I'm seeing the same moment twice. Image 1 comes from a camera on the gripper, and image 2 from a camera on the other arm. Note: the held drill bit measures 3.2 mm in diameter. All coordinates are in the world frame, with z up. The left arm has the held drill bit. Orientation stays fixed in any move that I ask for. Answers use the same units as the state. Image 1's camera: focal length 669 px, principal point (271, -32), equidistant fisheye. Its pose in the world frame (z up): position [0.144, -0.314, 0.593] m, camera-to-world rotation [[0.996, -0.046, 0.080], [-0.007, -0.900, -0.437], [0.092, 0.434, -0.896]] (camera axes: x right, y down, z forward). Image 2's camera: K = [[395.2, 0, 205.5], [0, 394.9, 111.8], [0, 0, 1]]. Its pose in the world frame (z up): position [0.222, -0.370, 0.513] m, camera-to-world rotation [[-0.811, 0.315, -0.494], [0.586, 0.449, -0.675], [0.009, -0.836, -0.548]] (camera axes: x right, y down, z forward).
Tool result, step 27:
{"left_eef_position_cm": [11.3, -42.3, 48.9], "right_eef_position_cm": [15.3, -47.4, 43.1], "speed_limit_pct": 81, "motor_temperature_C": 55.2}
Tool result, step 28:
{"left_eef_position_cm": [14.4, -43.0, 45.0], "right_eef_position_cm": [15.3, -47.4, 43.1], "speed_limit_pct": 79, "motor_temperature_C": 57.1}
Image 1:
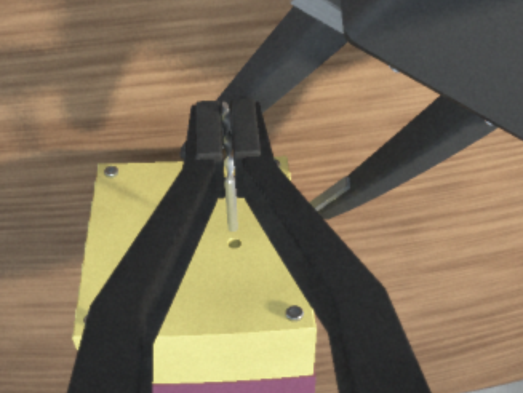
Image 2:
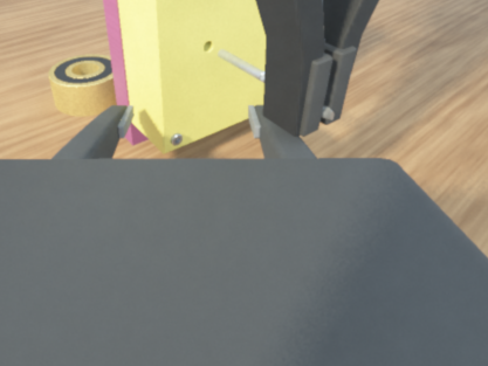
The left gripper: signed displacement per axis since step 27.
[3.1, -0.7, -3.9]
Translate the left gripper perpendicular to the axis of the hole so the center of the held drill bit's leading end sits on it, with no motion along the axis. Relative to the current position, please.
[0.0, 0.0, 0.0]
